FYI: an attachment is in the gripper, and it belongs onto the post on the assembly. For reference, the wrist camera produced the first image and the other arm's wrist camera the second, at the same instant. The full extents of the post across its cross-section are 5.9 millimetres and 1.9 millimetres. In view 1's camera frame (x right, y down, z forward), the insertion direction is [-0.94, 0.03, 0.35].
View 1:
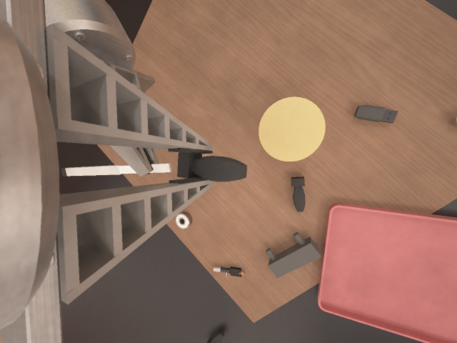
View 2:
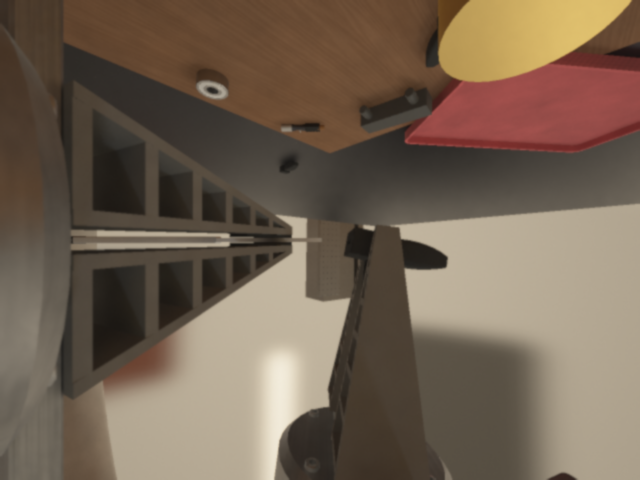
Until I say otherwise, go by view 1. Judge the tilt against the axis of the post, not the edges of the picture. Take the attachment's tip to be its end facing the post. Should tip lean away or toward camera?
toward
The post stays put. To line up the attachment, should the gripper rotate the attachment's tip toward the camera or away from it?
Rotate the tip 11° toward the camera.
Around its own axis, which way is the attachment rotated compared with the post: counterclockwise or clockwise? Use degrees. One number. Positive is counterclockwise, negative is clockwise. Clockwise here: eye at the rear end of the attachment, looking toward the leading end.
-9
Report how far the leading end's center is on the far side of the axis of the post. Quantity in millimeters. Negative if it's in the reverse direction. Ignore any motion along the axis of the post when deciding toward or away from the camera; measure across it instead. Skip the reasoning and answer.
-1.2
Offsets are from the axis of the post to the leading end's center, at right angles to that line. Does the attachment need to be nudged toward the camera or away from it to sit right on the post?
Away from it
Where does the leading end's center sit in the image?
(184, 164)
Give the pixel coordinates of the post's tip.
(170, 167)
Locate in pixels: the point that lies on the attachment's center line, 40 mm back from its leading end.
(237, 170)
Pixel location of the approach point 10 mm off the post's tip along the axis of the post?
(182, 167)
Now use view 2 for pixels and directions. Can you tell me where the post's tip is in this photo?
(321, 240)
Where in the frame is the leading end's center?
(349, 242)
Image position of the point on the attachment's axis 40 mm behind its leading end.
(434, 260)
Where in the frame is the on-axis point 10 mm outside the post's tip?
(343, 240)
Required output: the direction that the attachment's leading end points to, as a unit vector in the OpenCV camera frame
[-0.98, -0.21, -0.07]
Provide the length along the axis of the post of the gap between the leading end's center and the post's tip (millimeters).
12.1 mm
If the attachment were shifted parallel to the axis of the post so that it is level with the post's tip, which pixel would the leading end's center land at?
(321, 242)
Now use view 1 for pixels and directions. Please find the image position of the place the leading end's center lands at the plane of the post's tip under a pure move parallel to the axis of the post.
(168, 165)
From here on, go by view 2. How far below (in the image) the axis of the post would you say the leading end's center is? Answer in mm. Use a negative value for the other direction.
1.0
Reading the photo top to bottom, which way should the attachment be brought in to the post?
Toward the top
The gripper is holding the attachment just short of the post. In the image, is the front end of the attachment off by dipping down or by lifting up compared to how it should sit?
up
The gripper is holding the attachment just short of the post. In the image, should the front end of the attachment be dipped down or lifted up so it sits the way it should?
down
